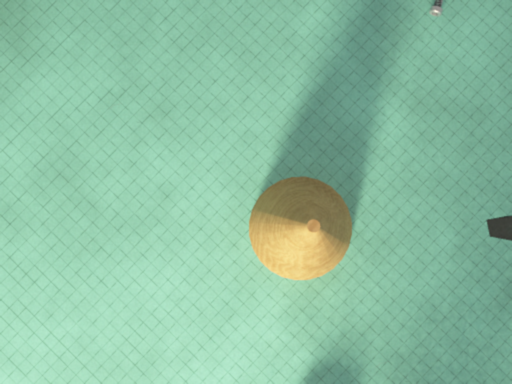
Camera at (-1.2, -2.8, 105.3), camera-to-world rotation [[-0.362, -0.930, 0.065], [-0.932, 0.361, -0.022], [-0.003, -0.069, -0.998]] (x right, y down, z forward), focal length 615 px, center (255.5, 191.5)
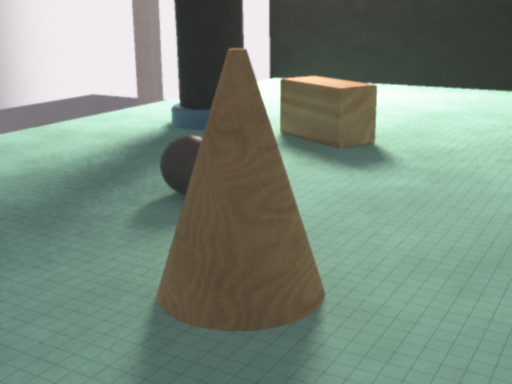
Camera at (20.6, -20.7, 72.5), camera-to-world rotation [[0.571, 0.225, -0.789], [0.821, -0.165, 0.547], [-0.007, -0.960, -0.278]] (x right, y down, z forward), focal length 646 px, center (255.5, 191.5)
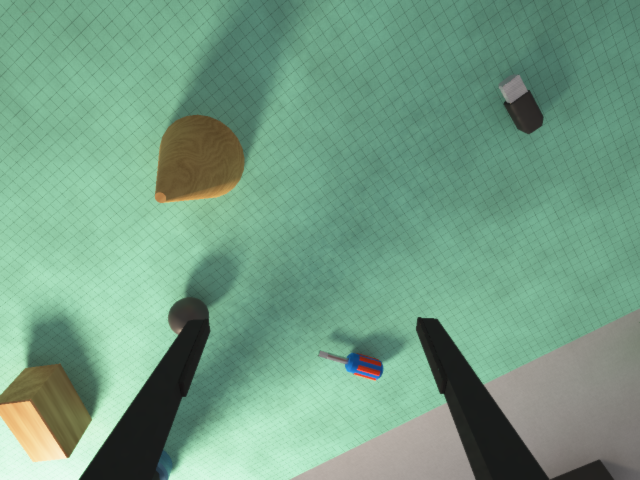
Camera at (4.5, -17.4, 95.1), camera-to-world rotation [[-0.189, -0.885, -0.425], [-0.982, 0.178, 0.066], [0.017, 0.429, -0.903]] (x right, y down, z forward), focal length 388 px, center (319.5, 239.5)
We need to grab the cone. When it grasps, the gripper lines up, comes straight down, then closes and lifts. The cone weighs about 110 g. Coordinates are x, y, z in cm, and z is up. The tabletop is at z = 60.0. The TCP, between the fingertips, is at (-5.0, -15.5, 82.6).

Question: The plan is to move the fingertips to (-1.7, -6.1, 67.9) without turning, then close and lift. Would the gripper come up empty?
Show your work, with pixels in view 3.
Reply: Open fingertips: (118, 182) and (232, 181)
Their height above the table: 7.9 cm
Way in: clear.
The fingers overlap it by 2.8 cm from their tips.
Width at the pads: 2.4 cm
Once gripped, the pads press on it about 20° from head-on.
Weight: about 110 g
Center of mass: (193, 167), 0.2 cm horizontally from the middle of where it's gripped
The pads can hold that.
Answer: No

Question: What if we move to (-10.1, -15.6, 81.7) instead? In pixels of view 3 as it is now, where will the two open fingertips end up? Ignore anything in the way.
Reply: (249, 398) and (423, 396)

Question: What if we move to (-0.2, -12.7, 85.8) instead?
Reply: (27, 276) and (328, 274)

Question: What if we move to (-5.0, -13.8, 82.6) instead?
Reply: (167, 331) and (372, 330)

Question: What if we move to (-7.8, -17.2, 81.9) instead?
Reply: (270, 358) and (455, 357)

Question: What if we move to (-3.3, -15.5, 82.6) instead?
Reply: (196, 290) and (412, 288)

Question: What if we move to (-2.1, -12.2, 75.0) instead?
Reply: (168, 205) and (318, 205)

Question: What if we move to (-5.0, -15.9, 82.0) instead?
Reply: (222, 313) and (421, 311)
